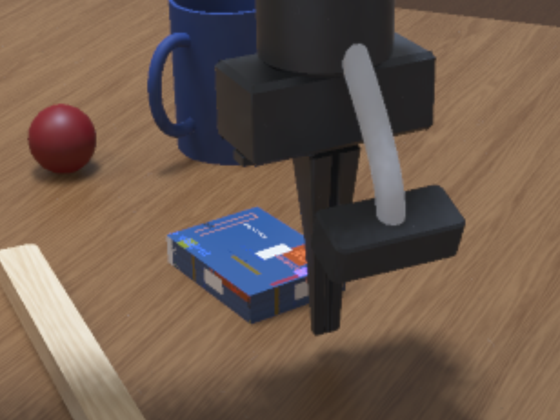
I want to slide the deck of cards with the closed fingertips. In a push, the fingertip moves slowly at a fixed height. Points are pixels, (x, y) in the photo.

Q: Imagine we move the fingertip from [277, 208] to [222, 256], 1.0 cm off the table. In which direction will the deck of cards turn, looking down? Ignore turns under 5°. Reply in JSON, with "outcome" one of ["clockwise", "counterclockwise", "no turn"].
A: {"outcome": "counterclockwise"}
